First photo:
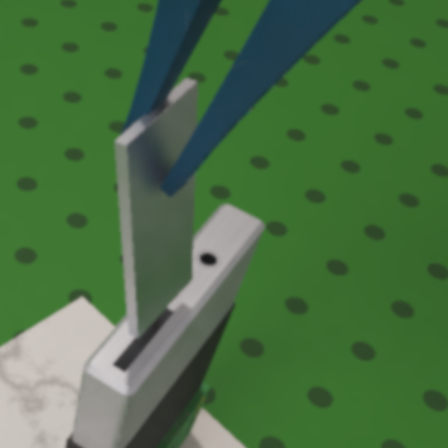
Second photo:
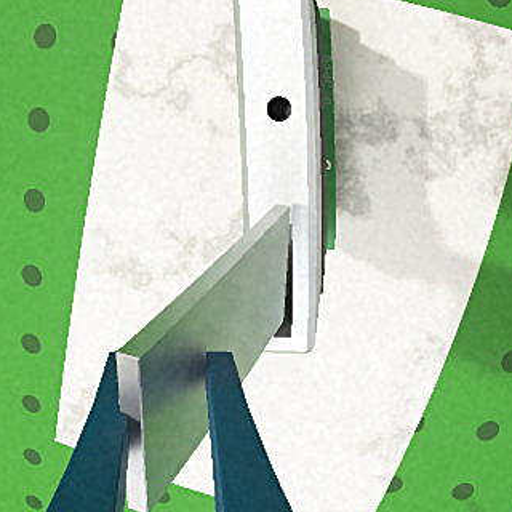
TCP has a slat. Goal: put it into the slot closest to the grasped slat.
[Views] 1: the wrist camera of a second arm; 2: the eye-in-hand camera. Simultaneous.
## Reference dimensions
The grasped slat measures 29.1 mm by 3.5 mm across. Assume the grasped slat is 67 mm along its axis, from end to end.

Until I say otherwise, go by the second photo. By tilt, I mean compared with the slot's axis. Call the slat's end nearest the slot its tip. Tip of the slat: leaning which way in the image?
Right
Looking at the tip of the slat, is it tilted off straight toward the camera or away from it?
Toward
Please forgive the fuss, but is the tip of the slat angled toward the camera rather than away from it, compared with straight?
Yes
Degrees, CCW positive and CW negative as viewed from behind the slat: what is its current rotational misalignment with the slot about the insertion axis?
-4°
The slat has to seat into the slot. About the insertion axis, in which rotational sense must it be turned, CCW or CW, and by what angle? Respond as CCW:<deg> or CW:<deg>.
CCW:4
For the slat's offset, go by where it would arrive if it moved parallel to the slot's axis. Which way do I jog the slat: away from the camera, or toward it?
away
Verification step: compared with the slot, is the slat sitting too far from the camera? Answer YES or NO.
NO
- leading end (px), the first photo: [161, 306]
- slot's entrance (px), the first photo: [144, 337]
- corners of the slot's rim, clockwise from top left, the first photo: [161, 304], [174, 311], [124, 372], [111, 364]
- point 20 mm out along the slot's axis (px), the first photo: [155, 295]
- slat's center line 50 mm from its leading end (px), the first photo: [158, 171]
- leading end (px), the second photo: [280, 264]
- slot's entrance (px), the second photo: [283, 282]
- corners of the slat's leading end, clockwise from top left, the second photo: [275, 203], [290, 205], [283, 320], [269, 318]
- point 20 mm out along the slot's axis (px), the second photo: [274, 314]
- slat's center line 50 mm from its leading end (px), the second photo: [187, 378]
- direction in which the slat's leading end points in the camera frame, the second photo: [0.44, -0.21, 0.87]
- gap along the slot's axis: 7.9 mm
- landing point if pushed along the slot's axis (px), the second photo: [283, 254]
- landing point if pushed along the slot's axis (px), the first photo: [156, 323]
